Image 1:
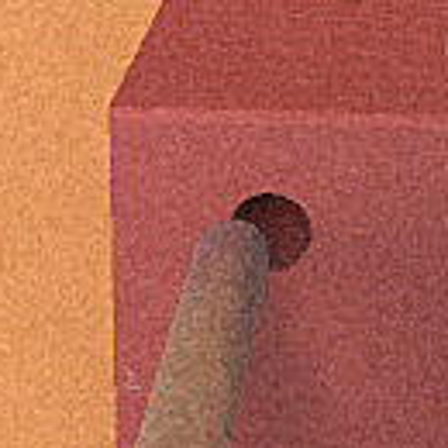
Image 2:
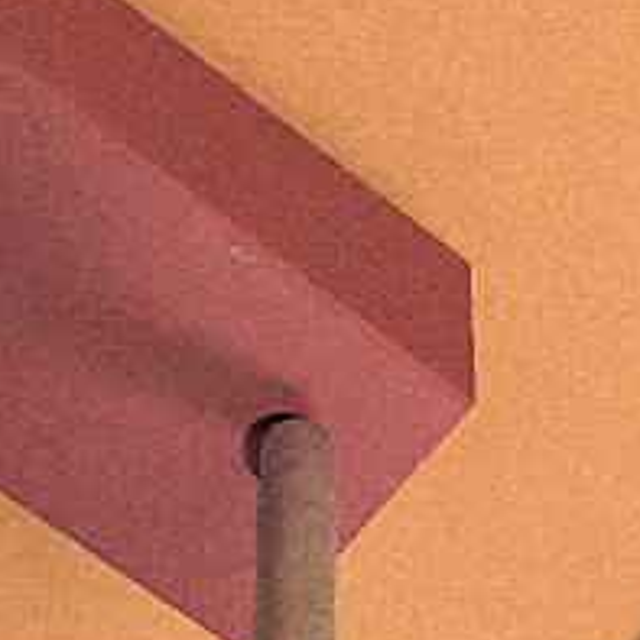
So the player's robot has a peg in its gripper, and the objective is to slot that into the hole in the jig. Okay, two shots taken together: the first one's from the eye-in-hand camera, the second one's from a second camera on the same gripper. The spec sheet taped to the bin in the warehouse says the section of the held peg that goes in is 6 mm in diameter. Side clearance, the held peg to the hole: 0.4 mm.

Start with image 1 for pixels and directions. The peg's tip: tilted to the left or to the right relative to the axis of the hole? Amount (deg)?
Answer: 1 degree left

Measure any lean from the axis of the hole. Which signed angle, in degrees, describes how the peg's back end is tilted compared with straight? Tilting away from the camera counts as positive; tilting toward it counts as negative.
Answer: -6°

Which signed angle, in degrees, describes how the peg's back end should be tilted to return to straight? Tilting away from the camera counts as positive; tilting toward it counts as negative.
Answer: +6°
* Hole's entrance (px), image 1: [269, 232]
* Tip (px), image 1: [232, 255]
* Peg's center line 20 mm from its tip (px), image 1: [205, 359]
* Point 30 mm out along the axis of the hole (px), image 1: [211, 429]
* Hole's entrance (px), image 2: [282, 449]
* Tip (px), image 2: [297, 450]
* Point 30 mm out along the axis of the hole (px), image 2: [256, 633]
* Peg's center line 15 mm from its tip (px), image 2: [295, 555]
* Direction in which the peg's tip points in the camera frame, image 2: [-0.16, -0.39, 0.91]
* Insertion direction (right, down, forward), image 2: [-0.12, -0.29, 0.95]
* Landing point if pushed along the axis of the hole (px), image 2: [300, 428]
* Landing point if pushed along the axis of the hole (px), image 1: [240, 231]

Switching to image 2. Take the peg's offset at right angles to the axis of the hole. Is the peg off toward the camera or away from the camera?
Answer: toward the camera

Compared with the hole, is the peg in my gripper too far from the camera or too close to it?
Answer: It's too close to the camera.
